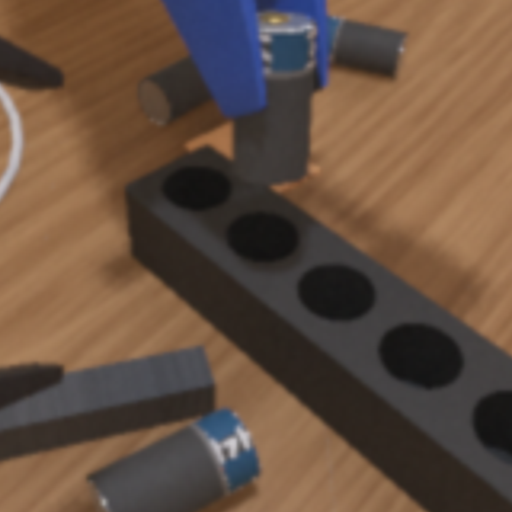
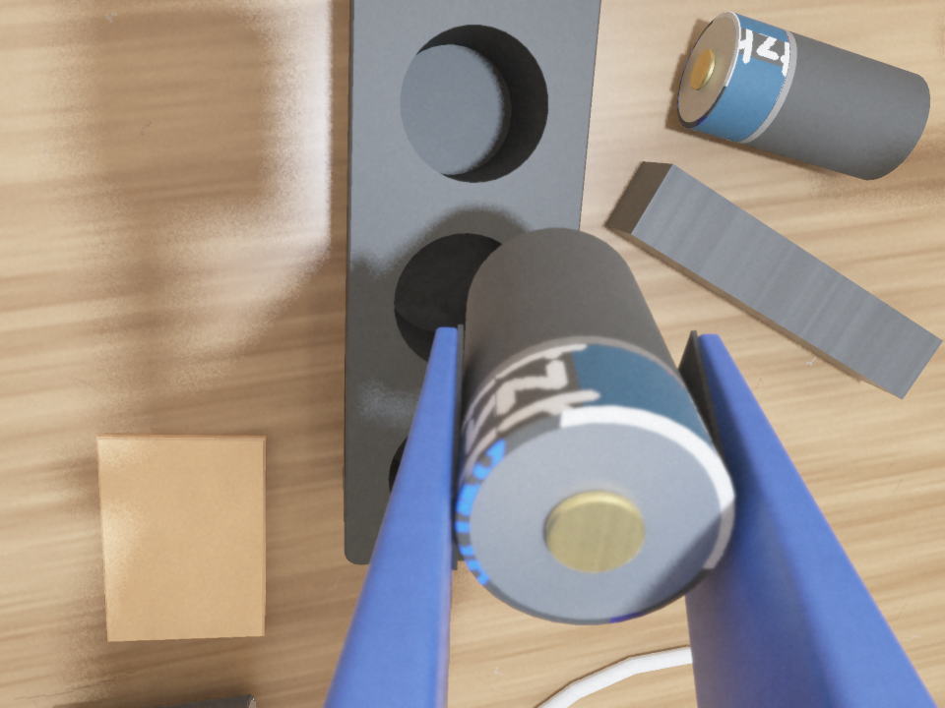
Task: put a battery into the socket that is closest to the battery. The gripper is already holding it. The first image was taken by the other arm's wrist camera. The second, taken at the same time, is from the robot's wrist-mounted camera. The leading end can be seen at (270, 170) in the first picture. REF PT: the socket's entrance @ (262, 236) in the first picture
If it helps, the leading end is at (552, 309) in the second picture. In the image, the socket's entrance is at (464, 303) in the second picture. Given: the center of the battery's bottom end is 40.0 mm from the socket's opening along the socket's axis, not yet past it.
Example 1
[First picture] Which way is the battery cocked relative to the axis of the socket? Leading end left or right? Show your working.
Leading end at (270, 170)
50 mm back along its center line: (274, 20)
If it were straight, that would be at (279, 36)
The difference has a component of 6.2 px left
At about 3.32 px/mm, that's 6.2 / 3.32 = 1.9 mm
Its back end leans asin(1.9 / 50) = 2° that way, so its leading end points right
=> Right
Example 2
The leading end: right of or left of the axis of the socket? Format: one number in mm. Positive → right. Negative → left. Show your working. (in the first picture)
Leading end at (270, 170), socket at (262, 236)
Gap along the axis ≈ 40.0 mm
Pushed straight in, it lands at (264, 255)
Its miss has a component of 3.0 px right
Scale that way ≈ 2.65 px/mm
Offset = 3.0 / 2.65 = 1.1 mm
=> +1.1
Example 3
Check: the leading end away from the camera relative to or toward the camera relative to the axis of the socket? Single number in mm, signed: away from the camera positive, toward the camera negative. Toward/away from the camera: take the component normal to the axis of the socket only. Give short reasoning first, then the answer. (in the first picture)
The first picture: leading end at (270, 170), socket at (262, 236)
The second picture: leading end at (552, 309), socket at (464, 303)
Let g be the gap along the axis, d the offset away from the first picture's camera, and s the offset to the right in the first picture
s ≈ 1.1 mm
In the first picture it looks 22.3 mm out along the axis: 0.73 g + 0.68 d = 22.3
In the second picture it looks 10.2 mm across the axis (right is positive): -1.0 d - 0.08 s = 10.2
Solving: g = 40.1 mm, d = -10.3 mm
=> -10.3
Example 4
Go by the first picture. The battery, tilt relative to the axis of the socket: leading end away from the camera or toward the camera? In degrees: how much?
Toward, 15°
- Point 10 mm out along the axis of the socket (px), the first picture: (263, 216)
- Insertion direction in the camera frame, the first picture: [-0.04, 0.71, 0.70]
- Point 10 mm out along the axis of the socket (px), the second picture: (472, 314)
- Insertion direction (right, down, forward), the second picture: [-0.17, -0.27, 0.95]
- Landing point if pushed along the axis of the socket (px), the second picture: (499, 266)
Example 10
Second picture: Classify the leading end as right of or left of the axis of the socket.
Right
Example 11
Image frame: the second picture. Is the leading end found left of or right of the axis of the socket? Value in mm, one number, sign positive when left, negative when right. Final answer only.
-7.1
